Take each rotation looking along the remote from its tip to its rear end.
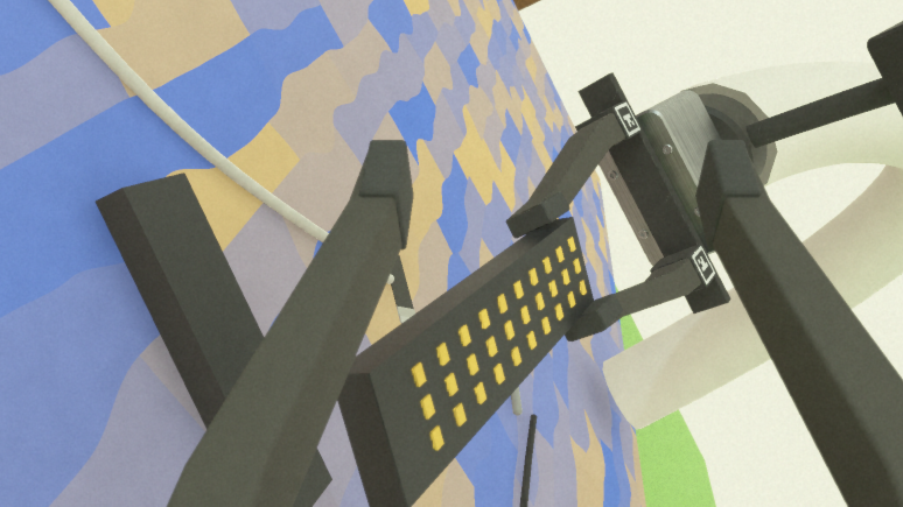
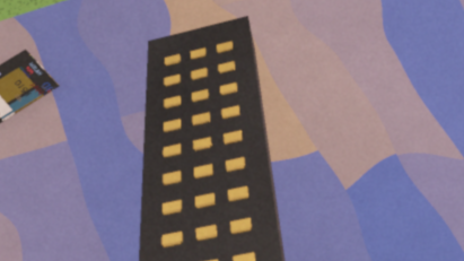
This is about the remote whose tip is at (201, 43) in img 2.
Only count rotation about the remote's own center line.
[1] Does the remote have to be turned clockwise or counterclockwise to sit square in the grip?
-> Counterclockwise
